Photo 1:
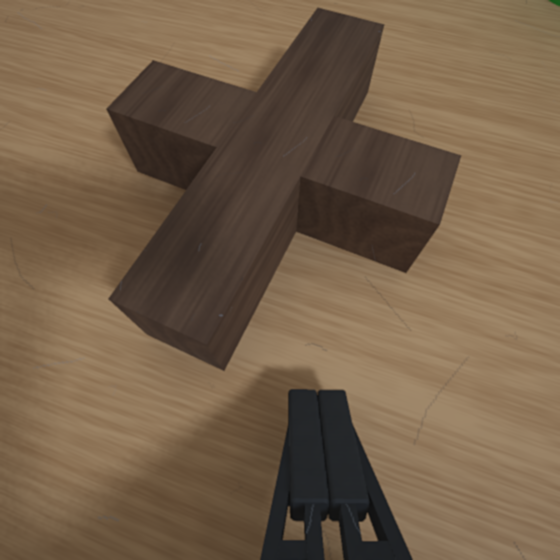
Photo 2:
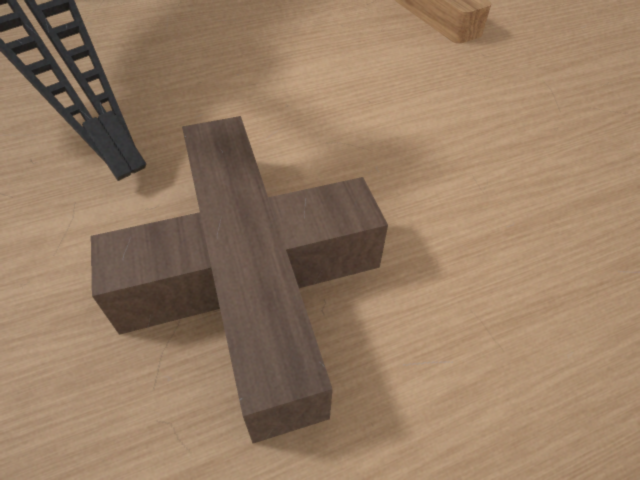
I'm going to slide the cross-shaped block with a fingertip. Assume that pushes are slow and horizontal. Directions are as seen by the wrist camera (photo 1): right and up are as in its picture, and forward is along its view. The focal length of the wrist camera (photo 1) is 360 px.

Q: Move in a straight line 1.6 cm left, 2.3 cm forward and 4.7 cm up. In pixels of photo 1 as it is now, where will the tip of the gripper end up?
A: (260, 235)

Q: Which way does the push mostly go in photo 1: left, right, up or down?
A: up

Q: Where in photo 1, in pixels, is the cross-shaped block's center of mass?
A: (277, 164)

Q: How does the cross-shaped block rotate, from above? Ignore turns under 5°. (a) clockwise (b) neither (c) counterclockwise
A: a

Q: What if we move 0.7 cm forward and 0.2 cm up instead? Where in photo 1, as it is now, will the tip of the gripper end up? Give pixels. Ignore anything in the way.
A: (313, 382)

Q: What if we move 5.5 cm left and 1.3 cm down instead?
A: (113, 444)
